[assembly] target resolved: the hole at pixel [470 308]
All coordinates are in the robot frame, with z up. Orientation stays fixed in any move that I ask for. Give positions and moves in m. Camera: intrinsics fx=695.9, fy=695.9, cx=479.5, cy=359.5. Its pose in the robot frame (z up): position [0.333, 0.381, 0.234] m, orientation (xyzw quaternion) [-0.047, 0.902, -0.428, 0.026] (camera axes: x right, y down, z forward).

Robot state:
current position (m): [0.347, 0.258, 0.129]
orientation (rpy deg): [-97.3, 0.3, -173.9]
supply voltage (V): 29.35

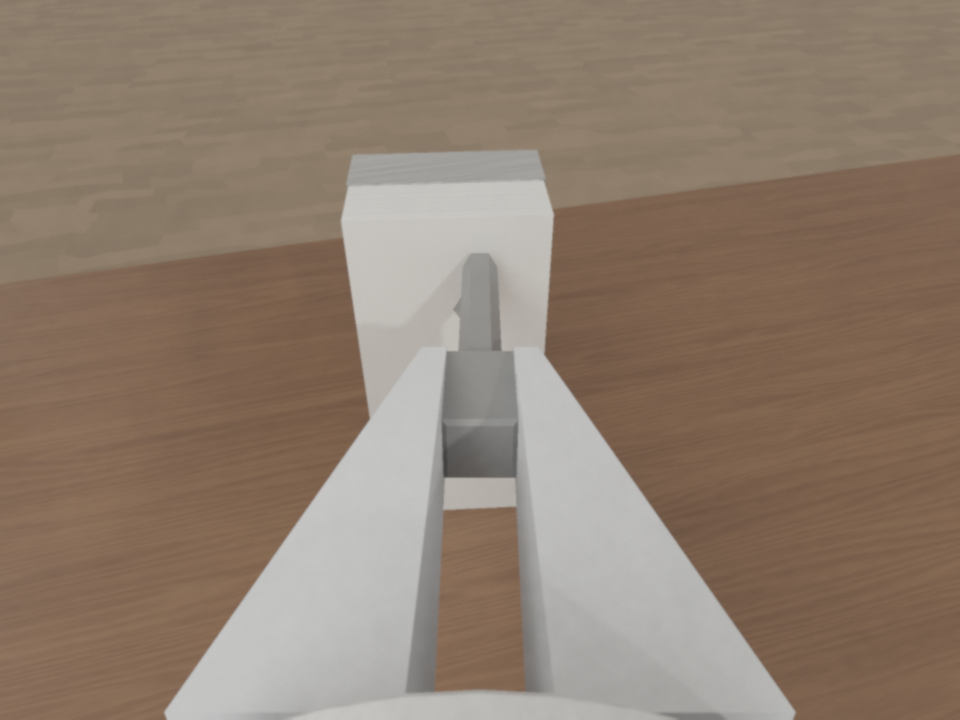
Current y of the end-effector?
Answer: 0.258
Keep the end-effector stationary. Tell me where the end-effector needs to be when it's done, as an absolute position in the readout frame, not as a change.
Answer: [0.347, 0.258, 0.129]
